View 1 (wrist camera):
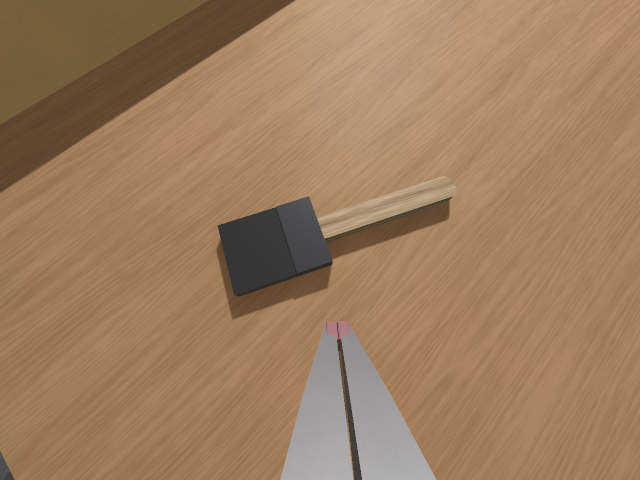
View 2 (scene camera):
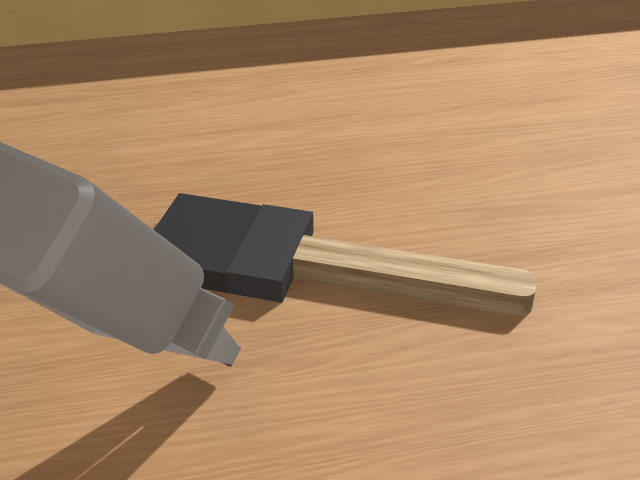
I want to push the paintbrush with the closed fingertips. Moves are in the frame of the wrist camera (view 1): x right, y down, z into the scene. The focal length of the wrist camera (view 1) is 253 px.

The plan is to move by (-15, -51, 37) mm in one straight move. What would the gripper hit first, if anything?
The table

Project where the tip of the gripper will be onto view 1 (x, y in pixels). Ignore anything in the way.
(315, 248)

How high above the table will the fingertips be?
-11 mm
